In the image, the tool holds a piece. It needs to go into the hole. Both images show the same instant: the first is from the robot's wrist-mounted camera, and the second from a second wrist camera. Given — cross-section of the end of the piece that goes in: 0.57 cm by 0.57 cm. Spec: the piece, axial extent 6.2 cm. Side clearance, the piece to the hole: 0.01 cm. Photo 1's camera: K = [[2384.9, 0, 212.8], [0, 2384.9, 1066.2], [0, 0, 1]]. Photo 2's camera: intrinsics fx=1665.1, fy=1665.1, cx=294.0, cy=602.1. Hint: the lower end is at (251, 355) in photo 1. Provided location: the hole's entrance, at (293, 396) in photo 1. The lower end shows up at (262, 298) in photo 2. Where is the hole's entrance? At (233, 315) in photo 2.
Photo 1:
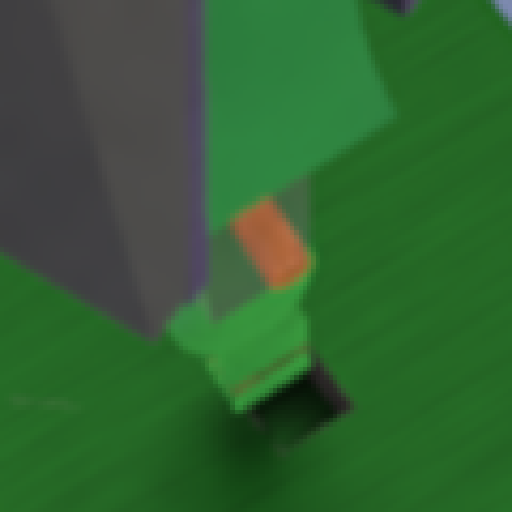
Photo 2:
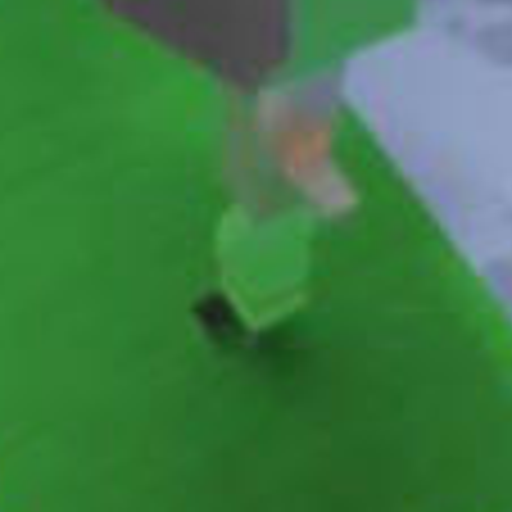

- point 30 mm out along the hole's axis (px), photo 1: (306, 118)
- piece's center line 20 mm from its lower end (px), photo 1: (230, 228)
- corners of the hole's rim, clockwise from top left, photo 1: (232, 386), (304, 342), (353, 407), (281, 451)
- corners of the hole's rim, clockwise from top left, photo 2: (190, 307), (242, 275), (276, 323), (224, 355)
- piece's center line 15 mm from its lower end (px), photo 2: (270, 194)
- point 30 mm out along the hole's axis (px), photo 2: (216, 155)
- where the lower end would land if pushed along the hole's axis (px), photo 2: (263, 318)
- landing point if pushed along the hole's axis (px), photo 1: (251, 391)
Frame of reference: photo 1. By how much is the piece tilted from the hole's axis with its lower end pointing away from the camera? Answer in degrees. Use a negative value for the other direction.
10
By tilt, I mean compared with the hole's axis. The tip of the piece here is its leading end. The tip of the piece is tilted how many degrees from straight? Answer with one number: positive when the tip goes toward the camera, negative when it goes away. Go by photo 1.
-10°
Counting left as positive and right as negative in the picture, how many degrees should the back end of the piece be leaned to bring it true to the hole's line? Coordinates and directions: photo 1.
-4°
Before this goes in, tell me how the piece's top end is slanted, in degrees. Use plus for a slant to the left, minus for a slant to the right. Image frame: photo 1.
+4°
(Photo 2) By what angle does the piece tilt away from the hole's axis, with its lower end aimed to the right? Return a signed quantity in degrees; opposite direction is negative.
-5
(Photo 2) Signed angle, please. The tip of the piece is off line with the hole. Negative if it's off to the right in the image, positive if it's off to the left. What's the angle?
5°
